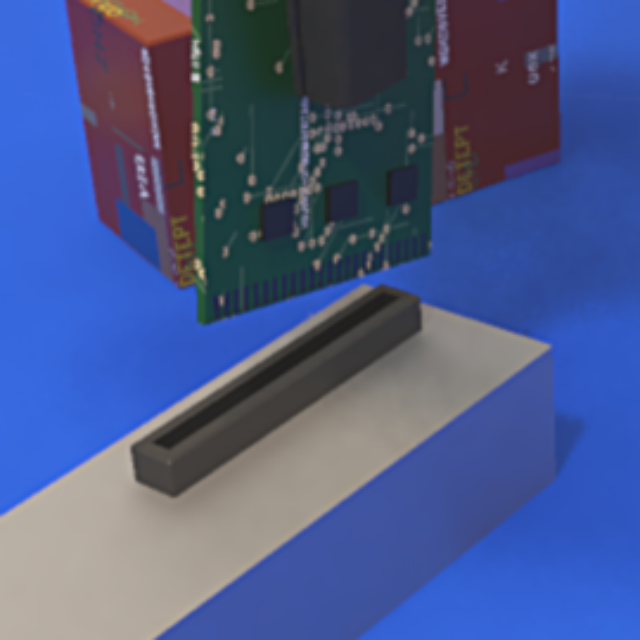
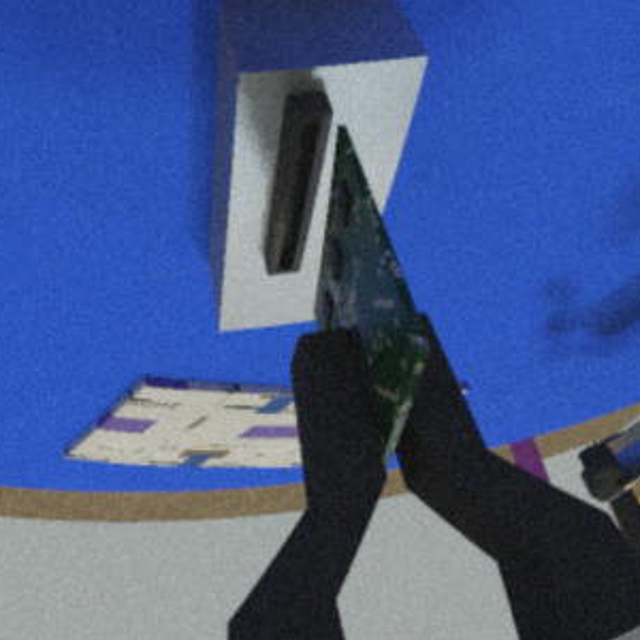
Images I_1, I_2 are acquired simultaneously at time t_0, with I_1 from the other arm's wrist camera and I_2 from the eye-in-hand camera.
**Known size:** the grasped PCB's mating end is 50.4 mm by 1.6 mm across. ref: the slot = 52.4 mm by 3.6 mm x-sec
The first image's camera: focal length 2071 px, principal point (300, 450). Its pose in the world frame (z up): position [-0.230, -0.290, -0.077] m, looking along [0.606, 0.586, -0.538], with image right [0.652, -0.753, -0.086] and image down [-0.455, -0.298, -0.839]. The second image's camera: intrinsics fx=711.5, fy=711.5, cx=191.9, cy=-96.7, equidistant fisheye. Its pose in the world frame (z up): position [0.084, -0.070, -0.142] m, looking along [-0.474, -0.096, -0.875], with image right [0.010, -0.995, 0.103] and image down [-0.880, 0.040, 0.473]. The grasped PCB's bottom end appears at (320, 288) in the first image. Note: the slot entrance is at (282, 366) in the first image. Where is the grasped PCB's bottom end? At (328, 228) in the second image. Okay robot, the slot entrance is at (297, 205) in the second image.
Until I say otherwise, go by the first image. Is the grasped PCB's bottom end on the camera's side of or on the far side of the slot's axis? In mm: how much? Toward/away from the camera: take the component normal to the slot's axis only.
Far side, 2.3 mm

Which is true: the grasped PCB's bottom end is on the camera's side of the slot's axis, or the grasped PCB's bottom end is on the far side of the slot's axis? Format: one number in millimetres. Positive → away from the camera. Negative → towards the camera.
2.3

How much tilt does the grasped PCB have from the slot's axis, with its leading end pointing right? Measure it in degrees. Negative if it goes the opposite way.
-5

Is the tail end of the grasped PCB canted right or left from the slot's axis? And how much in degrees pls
Right, 5°

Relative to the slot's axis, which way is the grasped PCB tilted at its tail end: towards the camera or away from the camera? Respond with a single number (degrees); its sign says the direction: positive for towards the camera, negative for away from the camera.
-12
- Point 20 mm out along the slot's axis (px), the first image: (269, 246)
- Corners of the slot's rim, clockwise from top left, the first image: (150, 442), (383, 291), (401, 297), (169, 450)
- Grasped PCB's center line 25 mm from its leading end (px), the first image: (320, 118)
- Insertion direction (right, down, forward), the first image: [0.09, 0.84, 0.54]
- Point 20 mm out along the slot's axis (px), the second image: (317, 283)
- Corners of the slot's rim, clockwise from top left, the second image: (302, 123), (321, 121), (292, 269), (277, 270)
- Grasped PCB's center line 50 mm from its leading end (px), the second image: (385, 437)
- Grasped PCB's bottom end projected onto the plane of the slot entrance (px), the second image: (316, 185)
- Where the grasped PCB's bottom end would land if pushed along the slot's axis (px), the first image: (326, 354)

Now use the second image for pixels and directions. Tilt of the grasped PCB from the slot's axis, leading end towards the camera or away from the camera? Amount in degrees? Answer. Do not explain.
Away, 13°

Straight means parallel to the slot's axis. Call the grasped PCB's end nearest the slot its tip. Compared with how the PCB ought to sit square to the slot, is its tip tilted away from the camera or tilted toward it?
Away from the camera

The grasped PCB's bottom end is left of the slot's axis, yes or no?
No
